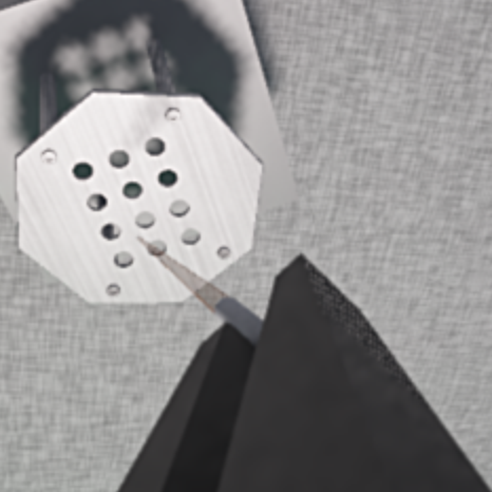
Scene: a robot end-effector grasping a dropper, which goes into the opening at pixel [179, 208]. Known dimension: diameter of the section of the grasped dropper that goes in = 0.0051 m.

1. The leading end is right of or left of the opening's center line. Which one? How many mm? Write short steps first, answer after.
Leading end at (138, 237), opening at (179, 208)
Gap along the axis ≈ 34.5 mm
Pushed straight in, it lands at (127, 175)
Its miss has a component of 43.9 px left
Scale that way ≈ 3.41 px/mm
Offset = 43.9 / 3.41 = 12.9 mm
Final answer: Left, 12.9 mm

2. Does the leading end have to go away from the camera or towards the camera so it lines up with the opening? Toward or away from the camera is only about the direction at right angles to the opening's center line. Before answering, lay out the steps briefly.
Leading end at (138, 237), opening at (179, 208)
Gap along the axis ≈ 34.5 mm
Pushed straight in, it lands at (127, 175)
Its miss has a component of 42.2 px towards the camera
Scale that way ≈ 2.97 px/mm
Offset = 42.2 / 2.97 = 14.2 mm
Final answer: Away

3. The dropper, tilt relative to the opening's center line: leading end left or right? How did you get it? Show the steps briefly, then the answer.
Leading end at (138, 237)
50 mm back along its center line: (216, 300)
If it were straight, that would be at (157, 358)
The difference has a component of 68.8 px right
At about 4.64 px/mm, that's 68.8 / 4.64 = 14.8 mm
Its back end leans asin(14.8 / 50) = 17° that way, so its leading end points left
Final answer: Left

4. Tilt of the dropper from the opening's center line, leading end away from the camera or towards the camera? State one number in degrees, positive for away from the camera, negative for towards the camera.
12
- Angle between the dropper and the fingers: 28°
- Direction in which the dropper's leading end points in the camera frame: [-0.48, -0.33, 0.81]
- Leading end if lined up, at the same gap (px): (194, 272)
